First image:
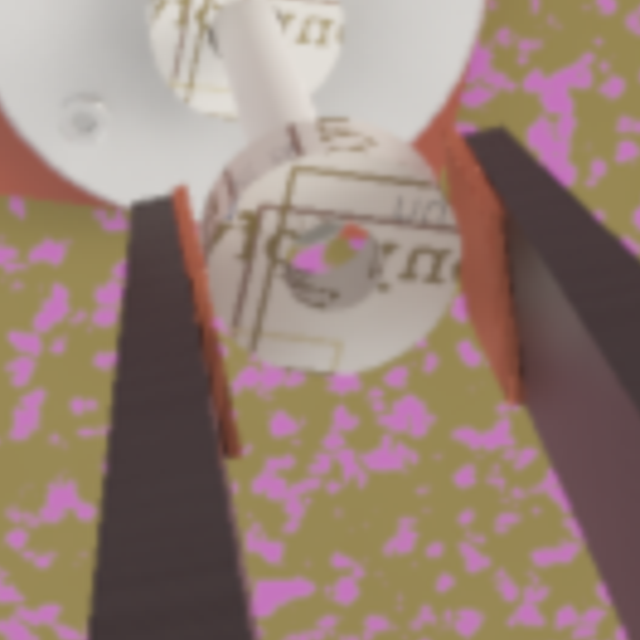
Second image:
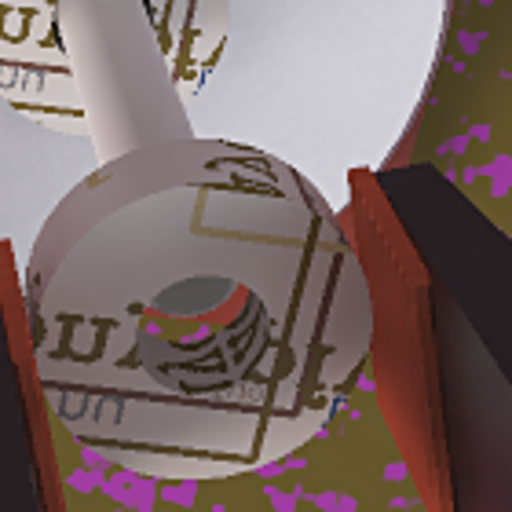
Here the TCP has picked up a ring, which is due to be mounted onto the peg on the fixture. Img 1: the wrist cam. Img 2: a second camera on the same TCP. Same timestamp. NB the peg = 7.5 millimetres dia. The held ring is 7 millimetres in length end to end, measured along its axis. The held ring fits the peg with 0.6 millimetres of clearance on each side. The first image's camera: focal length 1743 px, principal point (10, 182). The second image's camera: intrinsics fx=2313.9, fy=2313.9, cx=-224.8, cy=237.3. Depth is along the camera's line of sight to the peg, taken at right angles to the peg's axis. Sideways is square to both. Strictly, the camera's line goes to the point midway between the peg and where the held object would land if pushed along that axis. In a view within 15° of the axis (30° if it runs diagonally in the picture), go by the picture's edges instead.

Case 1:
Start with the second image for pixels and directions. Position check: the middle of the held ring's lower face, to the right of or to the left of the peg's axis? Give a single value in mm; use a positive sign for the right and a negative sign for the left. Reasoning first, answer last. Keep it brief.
Leading end at (185, 284), peg at (189, 273)
Gap along the axis ≈ 2.2 mm
Pushed straight on, it lands at (180, 269)
Its miss has a component of 7.4 px to the left
Scale that way ≈ 14.88 px/mm
Offset = 7.4 / 14.88 = 0.5 mm
Answer: -0.5
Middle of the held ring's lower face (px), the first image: (320, 227)
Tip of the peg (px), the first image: (309, 213)
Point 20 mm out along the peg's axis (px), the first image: (348, 324)
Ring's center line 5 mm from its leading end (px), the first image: (329, 254)
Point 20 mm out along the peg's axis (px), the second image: (242, 428)
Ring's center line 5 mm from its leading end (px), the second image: (197, 319)
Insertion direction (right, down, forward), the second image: [0.00, -0.45, 0.89]
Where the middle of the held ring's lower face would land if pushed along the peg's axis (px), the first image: (316, 216)
